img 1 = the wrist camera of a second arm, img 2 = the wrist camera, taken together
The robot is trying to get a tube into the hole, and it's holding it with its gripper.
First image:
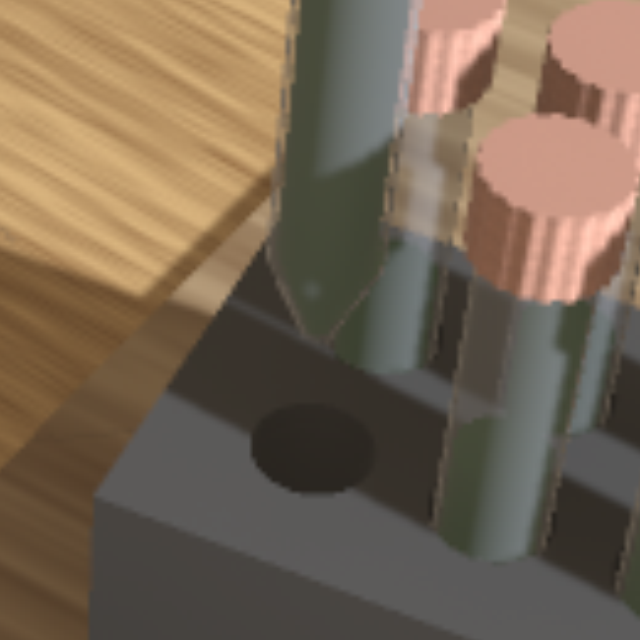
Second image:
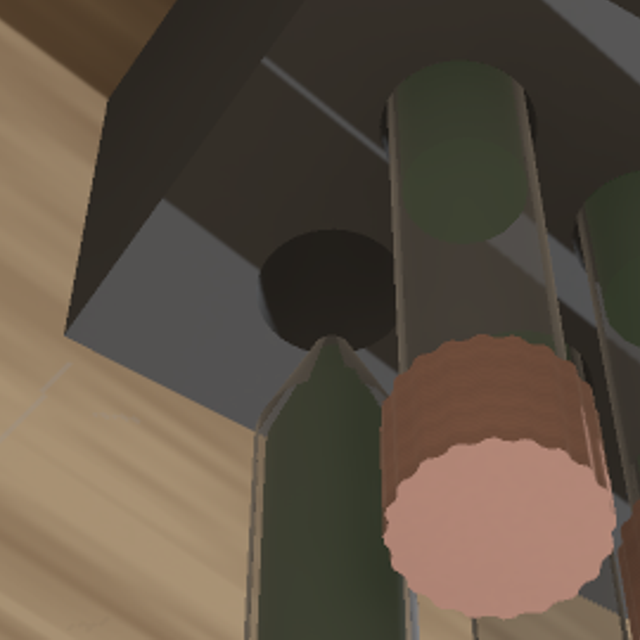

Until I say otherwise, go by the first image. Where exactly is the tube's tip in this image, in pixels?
(316, 333)

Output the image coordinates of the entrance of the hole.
(313, 448)

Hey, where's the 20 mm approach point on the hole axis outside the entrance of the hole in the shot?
(330, 300)

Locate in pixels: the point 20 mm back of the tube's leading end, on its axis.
(335, 175)

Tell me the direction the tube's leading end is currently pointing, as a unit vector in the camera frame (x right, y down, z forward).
[-0.03, 0.73, 0.68]

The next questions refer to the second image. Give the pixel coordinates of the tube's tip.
(331, 350)

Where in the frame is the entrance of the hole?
(331, 292)

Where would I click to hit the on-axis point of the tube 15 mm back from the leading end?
(331, 489)

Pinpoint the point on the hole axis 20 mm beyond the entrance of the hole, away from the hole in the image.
(331, 461)

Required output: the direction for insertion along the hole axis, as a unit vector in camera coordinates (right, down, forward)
[0.00, -0.39, 0.92]

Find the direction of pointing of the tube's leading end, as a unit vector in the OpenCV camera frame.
[0.00, -0.39, 0.92]

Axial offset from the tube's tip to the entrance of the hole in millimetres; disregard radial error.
12.1 mm

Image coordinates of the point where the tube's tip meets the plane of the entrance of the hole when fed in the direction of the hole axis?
(331, 254)

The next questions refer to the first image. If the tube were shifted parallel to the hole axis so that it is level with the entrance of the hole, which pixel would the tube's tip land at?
(306, 421)

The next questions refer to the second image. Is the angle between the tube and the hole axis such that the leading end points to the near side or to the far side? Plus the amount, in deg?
0°

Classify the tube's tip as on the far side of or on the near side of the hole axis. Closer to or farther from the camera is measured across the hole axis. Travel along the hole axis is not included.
near side
